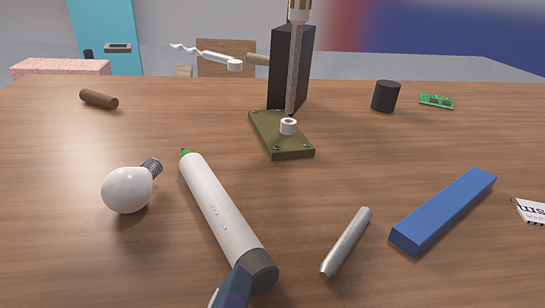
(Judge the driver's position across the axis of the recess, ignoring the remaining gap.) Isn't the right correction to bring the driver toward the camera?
No
